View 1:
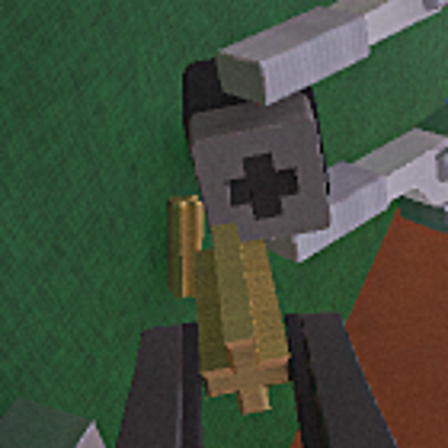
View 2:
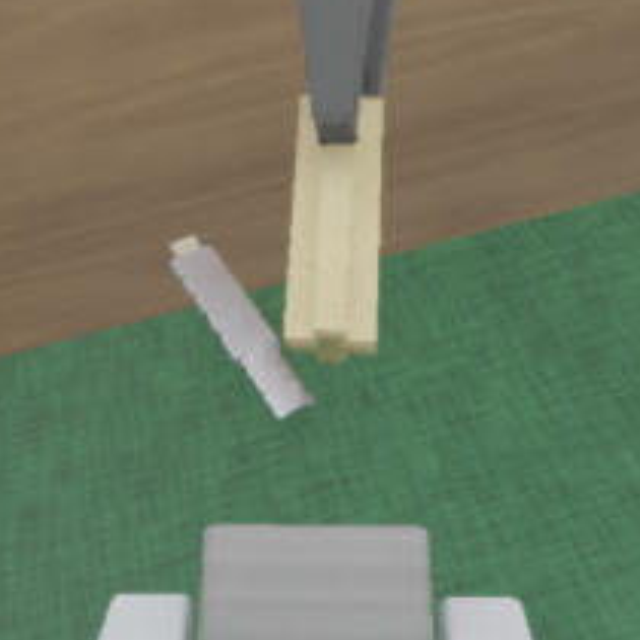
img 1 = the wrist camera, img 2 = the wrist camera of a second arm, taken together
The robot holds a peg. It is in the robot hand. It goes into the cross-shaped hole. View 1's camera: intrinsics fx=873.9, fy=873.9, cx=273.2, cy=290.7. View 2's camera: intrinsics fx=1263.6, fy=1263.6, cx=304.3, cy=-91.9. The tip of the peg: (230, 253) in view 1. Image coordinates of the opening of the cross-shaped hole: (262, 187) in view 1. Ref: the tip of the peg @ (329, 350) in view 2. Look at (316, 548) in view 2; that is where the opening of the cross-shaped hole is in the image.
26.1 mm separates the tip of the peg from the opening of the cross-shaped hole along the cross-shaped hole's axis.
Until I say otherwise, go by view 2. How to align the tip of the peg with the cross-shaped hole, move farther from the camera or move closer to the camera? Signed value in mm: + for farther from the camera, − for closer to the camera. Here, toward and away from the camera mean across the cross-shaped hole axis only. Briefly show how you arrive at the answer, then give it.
View 2: tip at (329, 350), cross-shaped hole at (316, 548)
View 1: tip at (230, 253), cross-shaped hole at (262, 187)
Let g be the gap along the axis, d the offset away from view 2's camera, and s the offset to the right in view 2
s ≈ 1.6 mm
In view 2 it looks 24.2 mm out along the axis: 0.98 g - 0.19 d = 24.2
In view 1 it looks -7.4 mm across the axis (right is positive): -1.0 d - 0.05 s = -7.4
Solving: g = 26.1 mm, d = 7.3 mm
Answer: -7.3

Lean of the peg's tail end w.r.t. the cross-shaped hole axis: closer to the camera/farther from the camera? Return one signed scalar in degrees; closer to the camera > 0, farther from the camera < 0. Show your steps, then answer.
Tip at (329, 350)
30 mm back along its center line: (339, 147)
If it were straight, that would be at (329, 150)
The difference has a component of 3.6 px closer to the camera
At about 3.1 px/mm, that's 3.6 / 3.1 = 1.2 mm
Its tail end leans asin(1.2 / 30) = 2° that way, so its tip points farther from the camera
Answer: +2

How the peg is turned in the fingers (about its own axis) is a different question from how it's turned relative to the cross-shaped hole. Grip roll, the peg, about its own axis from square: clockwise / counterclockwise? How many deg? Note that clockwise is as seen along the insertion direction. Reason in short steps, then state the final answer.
Across its tip, its midline runs from (289, 348) to (370, 352)
Square in the fingers, that would run from (290, 349) to (369, 350)
So it's rolled about 6° counterclockwise
Answer: 6° counterclockwise

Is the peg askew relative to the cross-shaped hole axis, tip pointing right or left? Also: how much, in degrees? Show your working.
Tip at (329, 350)
30 mm back along its center line: (339, 147)
If it were straight, that would be at (329, 150)
The difference has a component of 9.9 px right
At about 6.65 px/mm, that's 9.9 / 6.65 = 1.5 mm
Its tail end leans asin(1.5 / 30) = 3° that way, so its tip points left
Answer: 3° left
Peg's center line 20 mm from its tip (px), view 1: (238, 312)
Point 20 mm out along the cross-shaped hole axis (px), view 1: (270, 236)
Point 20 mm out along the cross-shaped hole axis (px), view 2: (317, 377)
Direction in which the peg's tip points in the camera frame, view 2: [-0.06, 0.81, -0.58]
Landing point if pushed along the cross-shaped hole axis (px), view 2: (330, 561)
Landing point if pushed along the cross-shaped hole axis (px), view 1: (225, 187)
